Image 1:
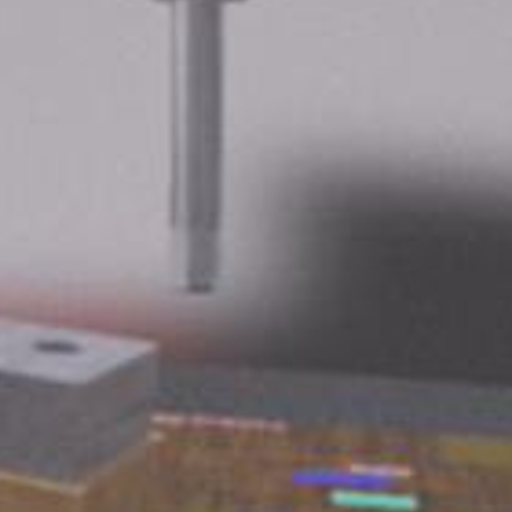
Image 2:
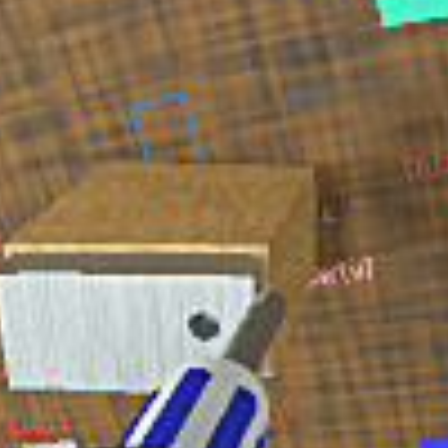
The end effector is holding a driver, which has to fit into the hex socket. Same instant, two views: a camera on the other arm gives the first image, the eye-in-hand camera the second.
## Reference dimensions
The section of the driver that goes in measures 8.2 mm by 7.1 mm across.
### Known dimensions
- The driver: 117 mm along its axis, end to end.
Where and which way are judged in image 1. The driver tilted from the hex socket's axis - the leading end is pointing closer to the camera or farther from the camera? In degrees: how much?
2° closer
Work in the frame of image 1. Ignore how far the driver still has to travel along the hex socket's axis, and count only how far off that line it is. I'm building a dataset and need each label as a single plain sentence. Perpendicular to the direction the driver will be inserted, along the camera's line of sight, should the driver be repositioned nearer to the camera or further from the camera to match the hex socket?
It should be repositioned nearer to the camera.
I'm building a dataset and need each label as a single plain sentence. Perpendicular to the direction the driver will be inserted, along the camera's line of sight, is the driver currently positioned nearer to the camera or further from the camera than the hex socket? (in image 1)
It is positioned further from the camera.
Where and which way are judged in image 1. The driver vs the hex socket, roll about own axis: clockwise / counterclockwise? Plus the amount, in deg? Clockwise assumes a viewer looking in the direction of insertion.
Unclear from this view: somewhere between 13° clockwise and 21° counterclockwise. I'd look again from closer, or from another side.
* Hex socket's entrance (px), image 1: (56, 347)
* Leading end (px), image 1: (195, 289)
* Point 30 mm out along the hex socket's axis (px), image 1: (71, 161)
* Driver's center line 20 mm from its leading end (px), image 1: (197, 166)
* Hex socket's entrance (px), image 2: (204, 326)
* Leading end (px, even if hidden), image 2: (271, 303)
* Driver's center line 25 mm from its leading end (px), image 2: (246, 349)
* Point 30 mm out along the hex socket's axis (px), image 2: (180, 381)
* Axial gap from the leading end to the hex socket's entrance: 10.6 mm
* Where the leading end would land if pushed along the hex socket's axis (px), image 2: (276, 286)
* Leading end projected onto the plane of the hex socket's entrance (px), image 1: (188, 353)
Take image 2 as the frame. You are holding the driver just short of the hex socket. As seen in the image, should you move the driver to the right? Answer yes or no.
No
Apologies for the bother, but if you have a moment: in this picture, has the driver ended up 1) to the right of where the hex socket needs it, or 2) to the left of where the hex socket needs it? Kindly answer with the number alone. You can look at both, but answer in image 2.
1
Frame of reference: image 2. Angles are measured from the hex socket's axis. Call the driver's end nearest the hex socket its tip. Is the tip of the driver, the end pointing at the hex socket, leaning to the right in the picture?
Yes
